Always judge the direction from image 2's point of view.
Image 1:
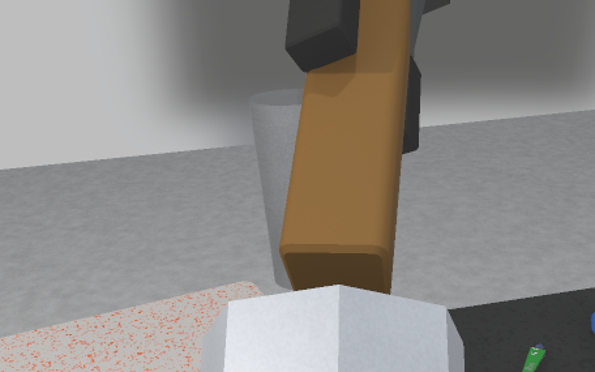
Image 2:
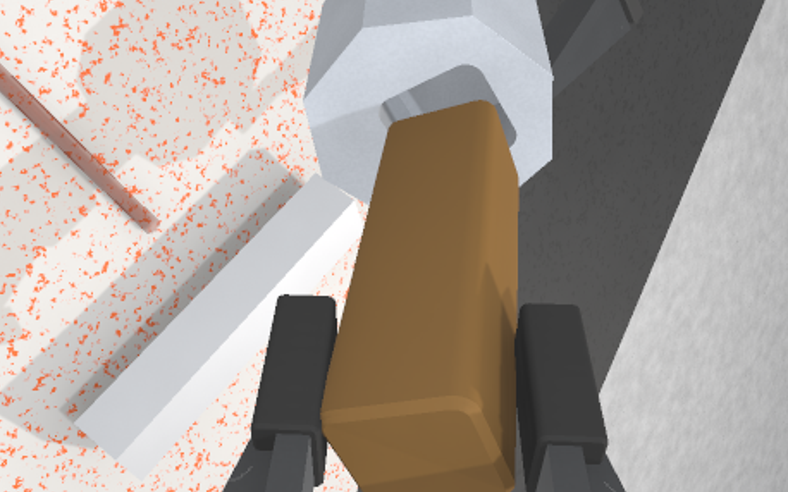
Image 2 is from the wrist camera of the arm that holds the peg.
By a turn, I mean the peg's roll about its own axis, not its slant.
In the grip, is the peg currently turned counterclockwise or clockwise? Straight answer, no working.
counterclockwise
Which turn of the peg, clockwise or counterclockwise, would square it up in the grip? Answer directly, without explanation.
clockwise
